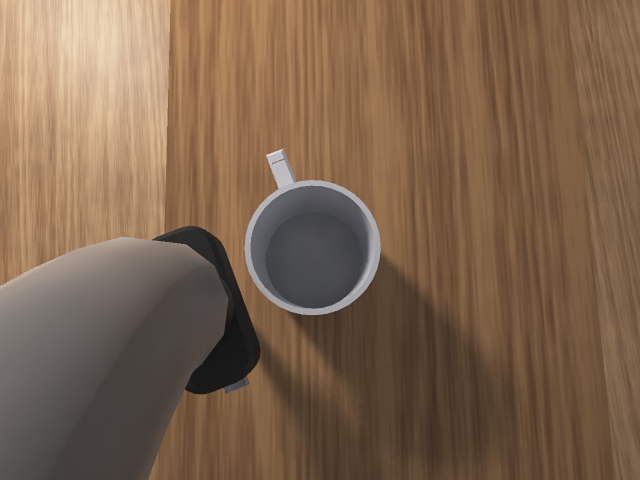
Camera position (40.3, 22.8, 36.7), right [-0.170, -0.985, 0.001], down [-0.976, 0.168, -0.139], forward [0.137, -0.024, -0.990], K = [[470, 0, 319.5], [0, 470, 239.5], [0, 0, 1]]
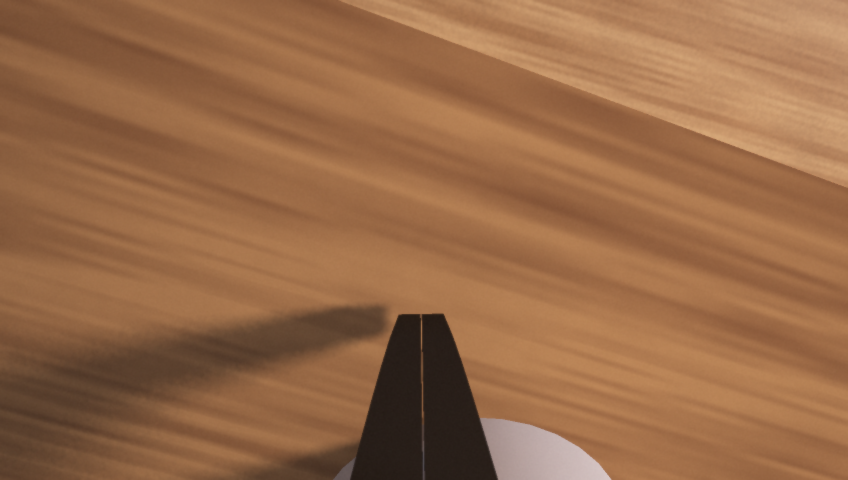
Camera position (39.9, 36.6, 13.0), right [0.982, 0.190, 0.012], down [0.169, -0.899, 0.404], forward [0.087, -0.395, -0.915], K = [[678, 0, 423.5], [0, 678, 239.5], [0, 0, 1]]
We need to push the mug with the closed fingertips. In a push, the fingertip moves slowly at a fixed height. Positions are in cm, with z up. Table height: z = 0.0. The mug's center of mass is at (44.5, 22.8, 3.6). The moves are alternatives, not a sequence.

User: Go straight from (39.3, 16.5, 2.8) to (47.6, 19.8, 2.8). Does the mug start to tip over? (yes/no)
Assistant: no

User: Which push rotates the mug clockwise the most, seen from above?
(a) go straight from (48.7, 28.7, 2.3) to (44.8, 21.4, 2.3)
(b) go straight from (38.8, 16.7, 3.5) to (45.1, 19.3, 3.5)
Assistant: (a)
